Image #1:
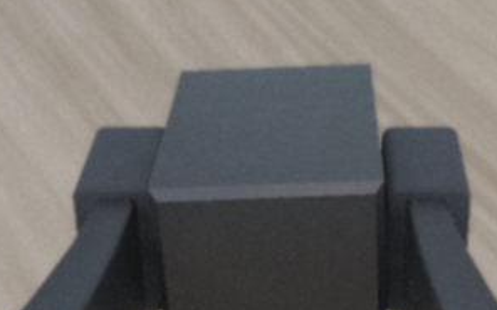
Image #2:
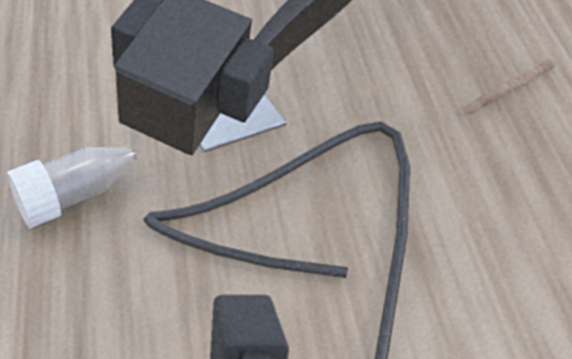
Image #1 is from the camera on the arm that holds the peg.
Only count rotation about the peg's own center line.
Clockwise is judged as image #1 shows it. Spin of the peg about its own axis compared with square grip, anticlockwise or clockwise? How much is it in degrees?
2° anticlockwise

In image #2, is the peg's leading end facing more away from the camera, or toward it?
toward

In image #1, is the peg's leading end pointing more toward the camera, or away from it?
away

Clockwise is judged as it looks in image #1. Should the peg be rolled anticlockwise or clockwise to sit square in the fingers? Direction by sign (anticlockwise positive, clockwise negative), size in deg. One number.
-2
